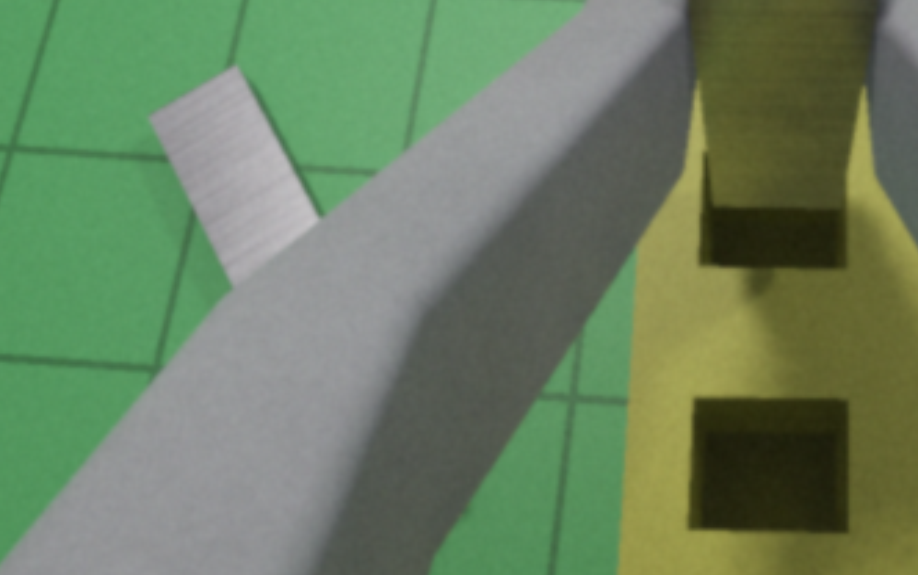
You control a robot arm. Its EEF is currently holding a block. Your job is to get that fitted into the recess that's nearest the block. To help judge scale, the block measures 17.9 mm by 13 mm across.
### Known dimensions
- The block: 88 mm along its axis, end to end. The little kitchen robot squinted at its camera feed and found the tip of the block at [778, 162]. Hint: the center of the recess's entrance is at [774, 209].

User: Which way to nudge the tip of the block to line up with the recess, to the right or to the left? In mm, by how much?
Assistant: 0.5 mm left
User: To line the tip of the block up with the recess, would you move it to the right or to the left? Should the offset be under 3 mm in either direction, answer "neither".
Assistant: neither
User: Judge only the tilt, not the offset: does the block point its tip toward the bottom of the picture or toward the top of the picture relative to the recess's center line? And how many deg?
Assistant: 0°
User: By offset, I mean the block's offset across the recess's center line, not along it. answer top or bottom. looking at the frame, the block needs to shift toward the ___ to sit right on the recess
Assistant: bottom
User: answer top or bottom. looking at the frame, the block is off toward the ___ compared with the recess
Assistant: top
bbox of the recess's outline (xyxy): [697, 150, 848, 269]
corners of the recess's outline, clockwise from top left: [702, 150], [847, 153], [848, 269], [697, 267]
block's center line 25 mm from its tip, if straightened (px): [778, 111]
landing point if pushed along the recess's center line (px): [777, 197]
